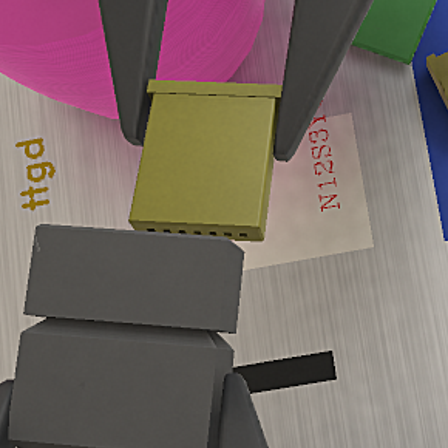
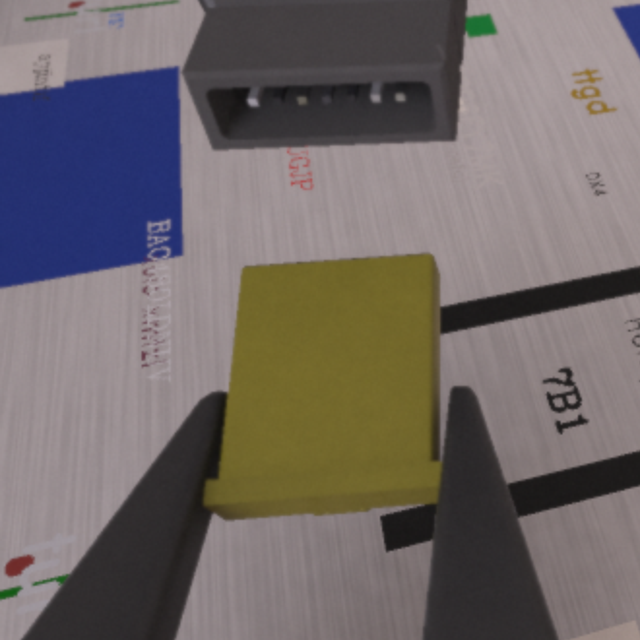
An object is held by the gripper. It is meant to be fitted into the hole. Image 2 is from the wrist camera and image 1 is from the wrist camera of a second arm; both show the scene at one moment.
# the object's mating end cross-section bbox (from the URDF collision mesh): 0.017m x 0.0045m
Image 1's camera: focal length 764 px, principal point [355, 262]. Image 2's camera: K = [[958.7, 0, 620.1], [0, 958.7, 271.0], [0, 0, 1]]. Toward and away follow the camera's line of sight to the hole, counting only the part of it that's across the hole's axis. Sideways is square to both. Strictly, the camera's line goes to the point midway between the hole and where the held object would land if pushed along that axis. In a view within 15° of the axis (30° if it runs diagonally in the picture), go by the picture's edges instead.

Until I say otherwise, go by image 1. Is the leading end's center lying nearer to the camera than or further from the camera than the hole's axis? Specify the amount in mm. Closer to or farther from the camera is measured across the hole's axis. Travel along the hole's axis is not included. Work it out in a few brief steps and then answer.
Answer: Image 1: leading end at [196, 232], hole at [144, 236]
Image 2: leading end at [343, 269], hole at [324, 111]
Let g be the gap along the axis, d the offset away from image 1's camera, and s the offset to the right in image 1
s ≈ 5.9 mm
In image 1 it looks 1.3 mm out along the axis: 0.99 g - 0.14 d = 1.3
In image 2 it looks 13.5 mm out along the axis: 0.64 g + 0.59 d + 0.49 s = 13.5
Solving: g = 3.3 mm, d = 14.4 mm
=> Further, 14.4 mm
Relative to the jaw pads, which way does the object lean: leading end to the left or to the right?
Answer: Right
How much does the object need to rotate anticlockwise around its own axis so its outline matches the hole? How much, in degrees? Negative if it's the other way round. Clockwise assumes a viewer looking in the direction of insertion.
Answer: -1
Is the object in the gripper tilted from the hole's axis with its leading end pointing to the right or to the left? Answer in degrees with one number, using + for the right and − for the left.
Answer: -3
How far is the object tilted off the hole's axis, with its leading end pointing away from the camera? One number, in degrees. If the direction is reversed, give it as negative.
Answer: -14
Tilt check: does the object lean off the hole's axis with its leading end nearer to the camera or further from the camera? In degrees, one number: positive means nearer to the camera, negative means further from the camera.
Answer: 14
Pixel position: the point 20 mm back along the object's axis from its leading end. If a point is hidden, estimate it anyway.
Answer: [217, 101]
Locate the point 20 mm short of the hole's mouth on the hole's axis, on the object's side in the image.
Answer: [165, 60]
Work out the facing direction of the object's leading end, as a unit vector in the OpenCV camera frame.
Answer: [-0.07, 0.92, -0.38]
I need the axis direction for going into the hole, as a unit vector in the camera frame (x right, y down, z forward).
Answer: [-0.08, 0.99, -0.13]
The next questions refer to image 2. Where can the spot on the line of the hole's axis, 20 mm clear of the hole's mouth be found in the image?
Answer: [281, 296]
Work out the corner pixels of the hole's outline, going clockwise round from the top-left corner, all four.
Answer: [203, 88], [429, 80], [438, 132], [223, 140]
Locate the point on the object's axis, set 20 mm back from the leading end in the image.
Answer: [332, 485]
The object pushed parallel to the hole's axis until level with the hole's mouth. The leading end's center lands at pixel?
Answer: [348, 243]
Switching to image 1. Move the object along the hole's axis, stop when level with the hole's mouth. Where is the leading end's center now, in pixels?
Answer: [194, 257]
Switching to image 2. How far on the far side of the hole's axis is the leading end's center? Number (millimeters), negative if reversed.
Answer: 15.0
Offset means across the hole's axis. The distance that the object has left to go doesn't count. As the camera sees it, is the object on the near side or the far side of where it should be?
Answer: the far side
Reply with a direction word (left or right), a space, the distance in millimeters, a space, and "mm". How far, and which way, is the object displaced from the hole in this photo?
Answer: right 4.1 mm
